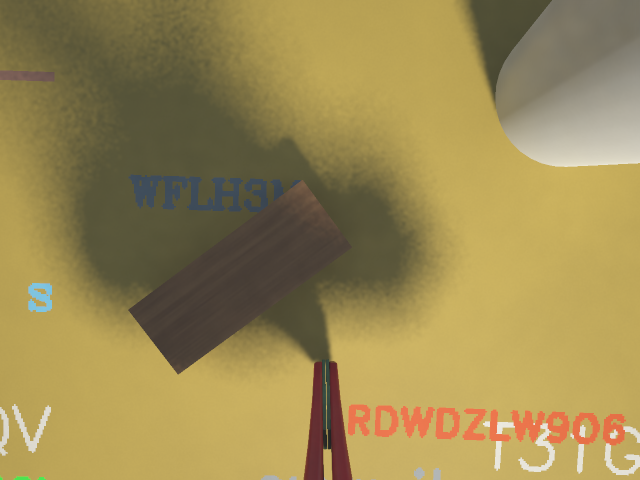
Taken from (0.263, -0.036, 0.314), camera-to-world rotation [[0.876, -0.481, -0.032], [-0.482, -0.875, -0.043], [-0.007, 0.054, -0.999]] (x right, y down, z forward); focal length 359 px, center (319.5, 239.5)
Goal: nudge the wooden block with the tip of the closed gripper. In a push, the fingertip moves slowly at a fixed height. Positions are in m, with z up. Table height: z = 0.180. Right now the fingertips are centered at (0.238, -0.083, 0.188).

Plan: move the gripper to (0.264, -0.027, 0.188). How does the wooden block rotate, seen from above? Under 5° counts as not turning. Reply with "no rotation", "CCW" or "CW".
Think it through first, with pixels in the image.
The push goes from (325, 370) to (312, 197).
In the image, it goes mostly up.
The center of mass is at (245, 274).
The push's line passes right of the center of mass.
Pushing up, right of the center of mass, turns it counterclockwise.
Answer: CCW

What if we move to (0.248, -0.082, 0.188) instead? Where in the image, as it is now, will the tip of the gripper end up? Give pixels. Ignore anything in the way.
(348, 355)
